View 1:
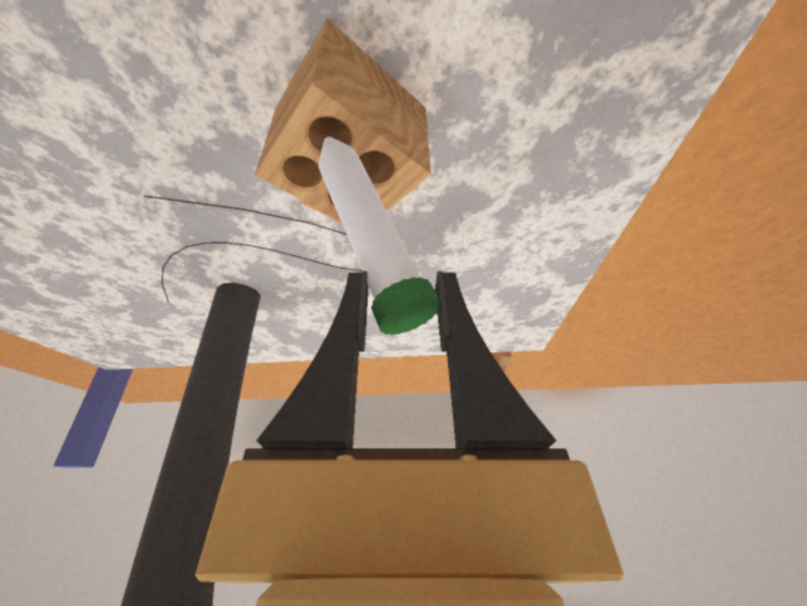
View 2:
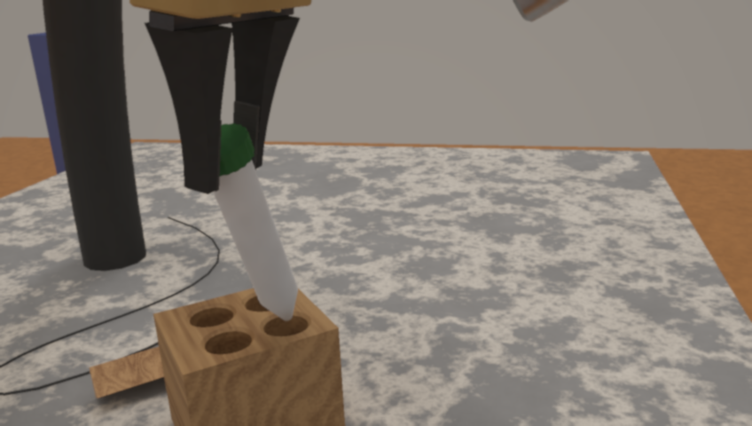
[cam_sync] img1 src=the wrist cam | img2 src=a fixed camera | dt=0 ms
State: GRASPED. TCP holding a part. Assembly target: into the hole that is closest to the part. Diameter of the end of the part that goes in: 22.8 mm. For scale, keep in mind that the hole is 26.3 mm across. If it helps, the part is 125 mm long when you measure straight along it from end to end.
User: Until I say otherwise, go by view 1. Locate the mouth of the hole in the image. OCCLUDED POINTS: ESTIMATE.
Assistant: [329, 139]
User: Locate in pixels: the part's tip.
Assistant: [328, 141]
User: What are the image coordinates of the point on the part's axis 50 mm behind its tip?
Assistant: [354, 197]
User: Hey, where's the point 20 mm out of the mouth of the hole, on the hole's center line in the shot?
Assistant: [326, 161]
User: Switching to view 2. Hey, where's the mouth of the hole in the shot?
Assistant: [285, 323]
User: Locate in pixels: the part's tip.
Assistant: [287, 317]
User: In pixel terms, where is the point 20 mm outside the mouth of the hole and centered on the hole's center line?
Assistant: [282, 292]
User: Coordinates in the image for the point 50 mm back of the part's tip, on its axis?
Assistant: [263, 256]
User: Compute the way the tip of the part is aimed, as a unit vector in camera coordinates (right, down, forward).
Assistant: [0.17, 0.75, 0.63]
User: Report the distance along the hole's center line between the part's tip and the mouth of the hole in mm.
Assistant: 4.4 mm
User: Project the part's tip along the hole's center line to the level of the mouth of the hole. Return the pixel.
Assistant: [288, 323]
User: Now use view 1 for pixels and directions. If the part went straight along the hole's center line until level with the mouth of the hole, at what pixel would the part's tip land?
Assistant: [329, 136]
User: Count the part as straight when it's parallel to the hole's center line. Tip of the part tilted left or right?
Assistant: Left
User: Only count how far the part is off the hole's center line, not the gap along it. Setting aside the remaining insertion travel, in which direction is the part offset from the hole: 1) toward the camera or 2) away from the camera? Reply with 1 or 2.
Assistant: 1
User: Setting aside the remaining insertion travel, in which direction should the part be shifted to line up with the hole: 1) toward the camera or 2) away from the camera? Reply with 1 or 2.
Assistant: 2
